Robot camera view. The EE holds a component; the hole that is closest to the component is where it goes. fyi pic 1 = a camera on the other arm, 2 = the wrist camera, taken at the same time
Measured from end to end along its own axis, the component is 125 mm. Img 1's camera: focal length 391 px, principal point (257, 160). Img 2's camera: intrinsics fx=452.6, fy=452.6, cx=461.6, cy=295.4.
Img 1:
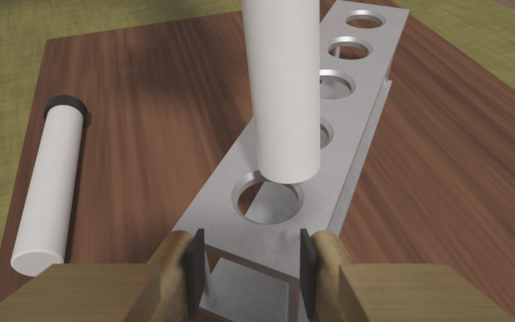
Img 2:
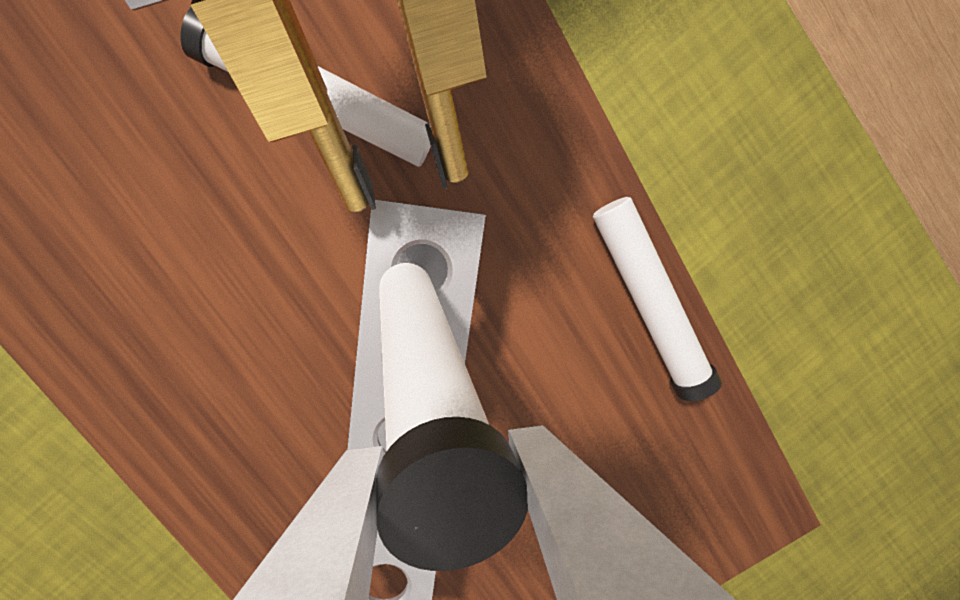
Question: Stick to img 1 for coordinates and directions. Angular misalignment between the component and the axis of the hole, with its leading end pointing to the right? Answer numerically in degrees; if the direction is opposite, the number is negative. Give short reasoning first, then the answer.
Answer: Leading end at (289, 167)
50 mm back along its center line: (281, 29)
If it were straight, that would be at (294, 40)
The difference has a component of 12.4 px to the left
At about 3.49 px/mm, that's 12.4 / 3.49 = 3.6 mm
Its tail end leans asin(3.6 / 50) = 4° that way, so its leading end points to the right
Answer: 4
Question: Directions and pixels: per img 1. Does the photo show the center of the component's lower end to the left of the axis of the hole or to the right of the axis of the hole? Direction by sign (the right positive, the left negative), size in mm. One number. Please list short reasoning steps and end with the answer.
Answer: Leading end at (289, 167), hole at (267, 195)
Gap along the axis ≈ 10.9 mm
Pushed straight in, it lands at (288, 187)
Its miss has a component of 21.1 px to the right
Scale that way ≈ 2.61 px/mm
Offset = 21.1 / 2.61 = 8.1 mm
Answer: 8.1
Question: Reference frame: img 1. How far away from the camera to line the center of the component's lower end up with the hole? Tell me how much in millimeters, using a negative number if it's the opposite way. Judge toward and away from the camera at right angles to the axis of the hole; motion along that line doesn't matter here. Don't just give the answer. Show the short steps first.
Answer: Leading end at (289, 167), hole at (267, 195)
Gap along the axis ≈ 10.9 mm
Pushed straight in, it lands at (288, 187)
Its miss has a component of 8.1 px further from the camera
Scale that way ≈ 1.96 px/mm
Offset = 8.1 / 1.96 = 4.1 mm
Answer: -4.1
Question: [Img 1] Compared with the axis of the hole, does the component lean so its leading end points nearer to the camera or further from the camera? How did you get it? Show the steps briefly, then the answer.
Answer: If it were straight, the component would be seen about 45° from end-on
It's seen about 55° from end-on
Its tail end leans 55 - 45 = 10° further from the camera, so its leading end points nearer to the camera
Answer: Nearer
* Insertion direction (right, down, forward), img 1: [0.03, 0.72, 0.69]
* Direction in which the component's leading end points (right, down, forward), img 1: [0.09, 0.83, 0.55]
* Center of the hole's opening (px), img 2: (421, 270)
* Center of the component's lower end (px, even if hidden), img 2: (405, 287)
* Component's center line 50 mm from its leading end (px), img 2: (416, 335)
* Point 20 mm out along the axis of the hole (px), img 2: (421, 276)
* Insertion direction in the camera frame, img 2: [-0.08, -0.18, 0.98]
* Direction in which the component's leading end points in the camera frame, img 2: [-0.18, -0.33, 0.93]
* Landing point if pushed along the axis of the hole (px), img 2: (406, 283)
